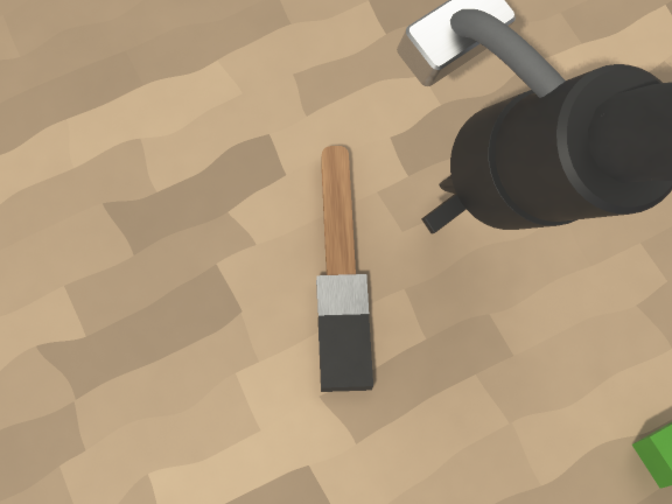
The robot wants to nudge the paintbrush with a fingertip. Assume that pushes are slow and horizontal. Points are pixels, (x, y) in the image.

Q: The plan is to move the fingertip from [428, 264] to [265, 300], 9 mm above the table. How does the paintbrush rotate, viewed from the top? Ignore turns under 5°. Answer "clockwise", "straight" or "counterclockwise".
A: clockwise
